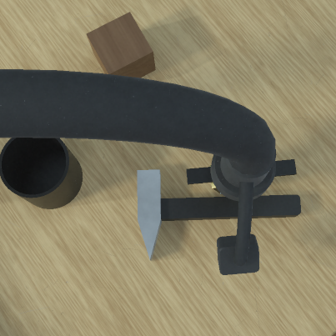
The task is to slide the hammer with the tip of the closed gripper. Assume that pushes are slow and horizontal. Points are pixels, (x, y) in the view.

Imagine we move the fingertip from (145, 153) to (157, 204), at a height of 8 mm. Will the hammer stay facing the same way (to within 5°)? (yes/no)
yes
